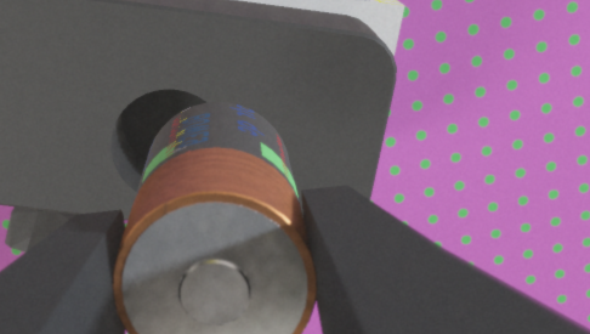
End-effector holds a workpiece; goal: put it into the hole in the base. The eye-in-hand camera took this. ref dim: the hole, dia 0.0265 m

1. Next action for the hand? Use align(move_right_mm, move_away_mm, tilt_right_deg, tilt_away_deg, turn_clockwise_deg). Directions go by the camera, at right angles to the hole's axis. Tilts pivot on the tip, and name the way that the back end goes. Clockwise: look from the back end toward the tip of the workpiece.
align(-10.0, 7.5, 1, 2, 0)
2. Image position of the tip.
(218, 172)
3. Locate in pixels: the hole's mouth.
(170, 147)
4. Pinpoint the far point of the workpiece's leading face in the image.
(211, 238)
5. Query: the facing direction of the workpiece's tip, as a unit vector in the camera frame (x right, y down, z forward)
[0.01, -0.35, 0.94]
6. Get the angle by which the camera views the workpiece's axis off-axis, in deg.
17
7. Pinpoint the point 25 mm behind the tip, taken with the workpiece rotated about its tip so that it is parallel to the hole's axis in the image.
(218, 225)
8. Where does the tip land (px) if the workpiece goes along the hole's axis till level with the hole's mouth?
(217, 119)
